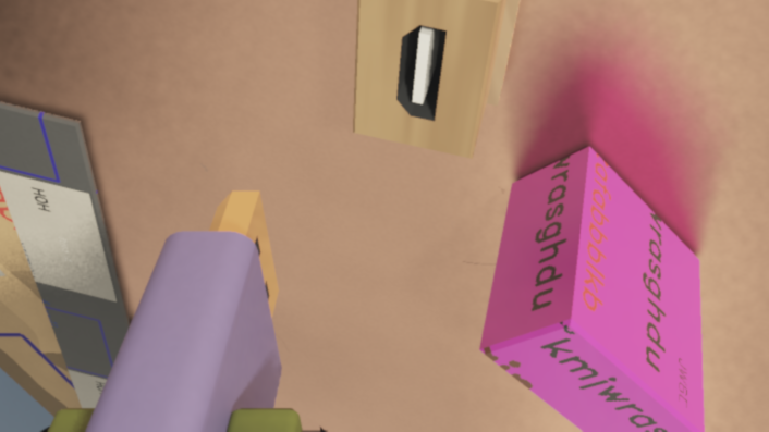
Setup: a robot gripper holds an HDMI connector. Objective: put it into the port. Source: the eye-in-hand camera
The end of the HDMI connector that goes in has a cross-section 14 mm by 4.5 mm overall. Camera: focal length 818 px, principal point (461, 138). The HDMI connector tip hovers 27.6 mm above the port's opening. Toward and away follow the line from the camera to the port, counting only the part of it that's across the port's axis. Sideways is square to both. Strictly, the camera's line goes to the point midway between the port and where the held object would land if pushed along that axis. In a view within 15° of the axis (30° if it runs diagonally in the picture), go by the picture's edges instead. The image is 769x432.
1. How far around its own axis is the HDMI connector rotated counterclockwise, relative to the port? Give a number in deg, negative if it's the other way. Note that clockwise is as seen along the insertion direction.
8

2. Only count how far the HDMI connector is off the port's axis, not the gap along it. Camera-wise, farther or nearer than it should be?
Farther

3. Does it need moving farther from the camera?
No.

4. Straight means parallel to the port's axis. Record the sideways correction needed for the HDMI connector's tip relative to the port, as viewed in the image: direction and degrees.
Right, 7°

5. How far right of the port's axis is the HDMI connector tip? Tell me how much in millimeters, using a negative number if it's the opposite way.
-10.4

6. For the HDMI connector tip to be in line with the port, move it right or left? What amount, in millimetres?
right, 10.4 mm

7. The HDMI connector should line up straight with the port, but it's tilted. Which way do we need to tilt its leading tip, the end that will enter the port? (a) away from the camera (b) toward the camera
b

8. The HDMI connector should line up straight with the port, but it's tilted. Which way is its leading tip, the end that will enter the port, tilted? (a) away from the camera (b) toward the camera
a

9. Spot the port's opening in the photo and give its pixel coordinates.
(419, 73)

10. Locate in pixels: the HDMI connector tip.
(248, 241)

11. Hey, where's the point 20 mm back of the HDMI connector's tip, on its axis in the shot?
(197, 408)

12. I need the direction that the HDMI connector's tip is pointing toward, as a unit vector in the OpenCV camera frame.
[0.00, -0.59, 0.80]

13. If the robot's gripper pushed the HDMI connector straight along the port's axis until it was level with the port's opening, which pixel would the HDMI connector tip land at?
(328, 74)

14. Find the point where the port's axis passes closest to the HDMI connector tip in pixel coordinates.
(358, 246)

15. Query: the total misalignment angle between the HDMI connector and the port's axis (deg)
13 degrees
